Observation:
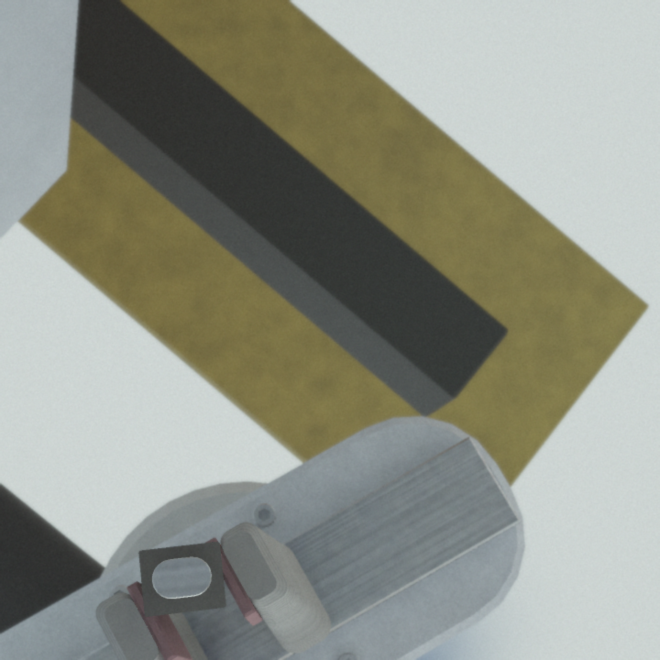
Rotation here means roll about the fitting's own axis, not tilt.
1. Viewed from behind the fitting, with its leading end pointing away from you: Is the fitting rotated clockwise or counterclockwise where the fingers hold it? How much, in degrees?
23° counterclockwise

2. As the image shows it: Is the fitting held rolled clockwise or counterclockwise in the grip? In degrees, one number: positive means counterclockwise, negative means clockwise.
-23

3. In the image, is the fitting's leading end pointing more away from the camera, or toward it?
toward
